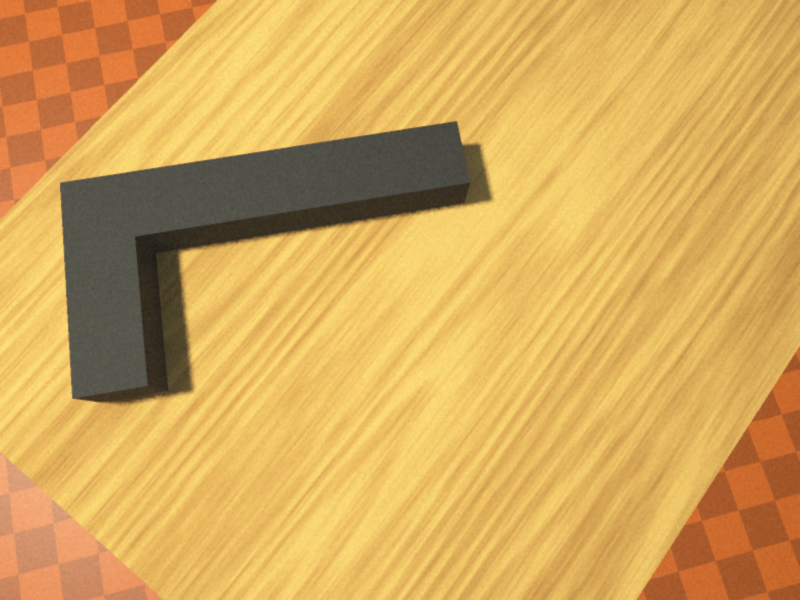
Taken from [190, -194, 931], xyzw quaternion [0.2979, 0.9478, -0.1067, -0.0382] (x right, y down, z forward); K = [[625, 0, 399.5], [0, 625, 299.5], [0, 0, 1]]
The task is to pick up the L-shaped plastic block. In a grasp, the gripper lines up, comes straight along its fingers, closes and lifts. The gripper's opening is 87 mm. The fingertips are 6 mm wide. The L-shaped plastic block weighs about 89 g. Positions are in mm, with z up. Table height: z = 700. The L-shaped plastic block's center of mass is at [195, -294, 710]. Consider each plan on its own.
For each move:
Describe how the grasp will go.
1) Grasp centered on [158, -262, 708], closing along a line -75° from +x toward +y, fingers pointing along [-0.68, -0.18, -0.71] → A finger hits the L-shaped plastic block on the way in.
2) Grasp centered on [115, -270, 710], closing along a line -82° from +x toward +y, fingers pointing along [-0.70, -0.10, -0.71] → It swings in the fingers, since they grip too far from its center of mass.
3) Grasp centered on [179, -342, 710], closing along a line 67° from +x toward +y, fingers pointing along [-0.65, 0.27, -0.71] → A finger hits the L-shaped plastic block on the way in.
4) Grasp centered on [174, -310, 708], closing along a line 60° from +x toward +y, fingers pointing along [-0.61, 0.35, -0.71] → It's held firmly, and lifts cleanly.
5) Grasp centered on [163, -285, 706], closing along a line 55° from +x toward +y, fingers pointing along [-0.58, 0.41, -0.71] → It's held firmly, and lifts cleanly.
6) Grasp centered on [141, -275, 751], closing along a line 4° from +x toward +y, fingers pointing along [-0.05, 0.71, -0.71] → The fingers miss it, and close on air.
